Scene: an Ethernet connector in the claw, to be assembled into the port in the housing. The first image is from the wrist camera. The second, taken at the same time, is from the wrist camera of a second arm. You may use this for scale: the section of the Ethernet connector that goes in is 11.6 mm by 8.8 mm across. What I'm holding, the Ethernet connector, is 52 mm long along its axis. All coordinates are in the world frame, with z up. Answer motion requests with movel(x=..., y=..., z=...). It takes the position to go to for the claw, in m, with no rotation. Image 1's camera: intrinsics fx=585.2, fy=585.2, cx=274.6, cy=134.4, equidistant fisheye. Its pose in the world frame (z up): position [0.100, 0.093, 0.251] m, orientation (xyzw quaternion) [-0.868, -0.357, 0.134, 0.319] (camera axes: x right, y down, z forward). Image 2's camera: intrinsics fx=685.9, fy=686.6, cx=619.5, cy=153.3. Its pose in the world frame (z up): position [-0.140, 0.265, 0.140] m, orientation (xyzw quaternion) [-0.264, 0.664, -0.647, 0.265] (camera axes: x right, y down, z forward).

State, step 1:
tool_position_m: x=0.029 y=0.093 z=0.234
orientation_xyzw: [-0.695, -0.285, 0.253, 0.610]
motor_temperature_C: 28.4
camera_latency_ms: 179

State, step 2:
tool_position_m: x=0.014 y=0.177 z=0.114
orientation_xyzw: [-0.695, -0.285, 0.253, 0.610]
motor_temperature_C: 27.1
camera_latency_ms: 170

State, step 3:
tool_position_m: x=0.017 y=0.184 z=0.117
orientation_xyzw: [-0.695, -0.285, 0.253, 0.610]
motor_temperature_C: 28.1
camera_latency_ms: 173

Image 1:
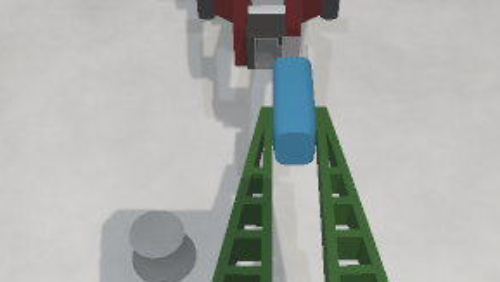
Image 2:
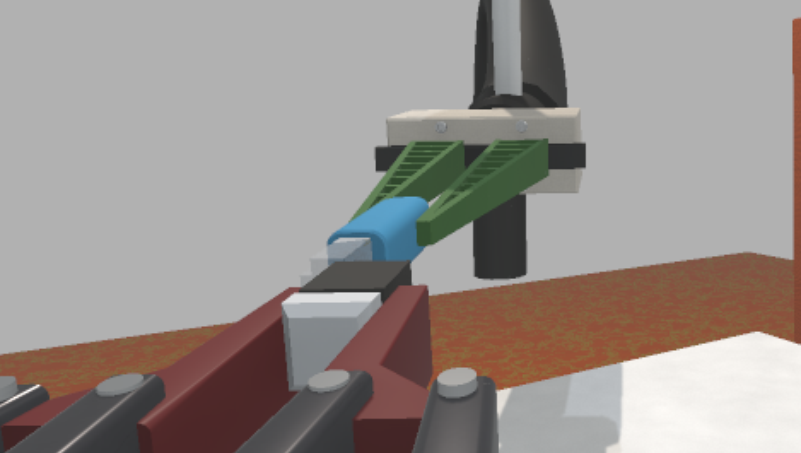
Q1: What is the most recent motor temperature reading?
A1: 28.1 C

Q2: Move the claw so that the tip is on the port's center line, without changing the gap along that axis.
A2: movel(x=0.011, y=0.178, z=0.115)
